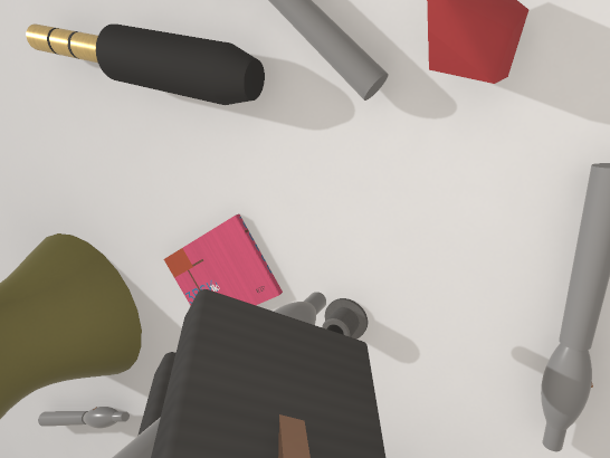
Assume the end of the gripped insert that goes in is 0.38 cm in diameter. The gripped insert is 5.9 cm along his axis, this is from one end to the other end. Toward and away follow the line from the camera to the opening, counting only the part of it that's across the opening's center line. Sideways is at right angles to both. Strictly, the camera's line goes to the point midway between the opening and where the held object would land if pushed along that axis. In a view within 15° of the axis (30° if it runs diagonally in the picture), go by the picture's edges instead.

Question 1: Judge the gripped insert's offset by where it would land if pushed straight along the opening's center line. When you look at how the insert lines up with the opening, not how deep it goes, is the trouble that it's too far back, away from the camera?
No
